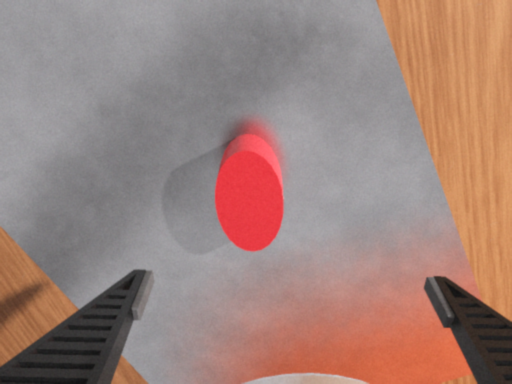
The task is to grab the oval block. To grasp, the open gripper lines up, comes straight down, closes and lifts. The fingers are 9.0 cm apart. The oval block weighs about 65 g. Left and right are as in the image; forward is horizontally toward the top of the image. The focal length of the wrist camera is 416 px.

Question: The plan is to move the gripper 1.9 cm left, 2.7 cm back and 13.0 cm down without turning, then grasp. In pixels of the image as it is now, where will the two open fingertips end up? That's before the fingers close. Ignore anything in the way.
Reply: [176, 178] and [317, 181]

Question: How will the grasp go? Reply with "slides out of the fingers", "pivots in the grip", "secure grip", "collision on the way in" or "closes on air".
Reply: secure grip

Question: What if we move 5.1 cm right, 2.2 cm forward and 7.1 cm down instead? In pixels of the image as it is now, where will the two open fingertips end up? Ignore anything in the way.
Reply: [296, 138] and [493, 142]

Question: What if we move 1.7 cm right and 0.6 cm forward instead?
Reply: [203, 262] and [480, 268]

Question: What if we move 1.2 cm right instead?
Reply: [190, 276] and [461, 282]
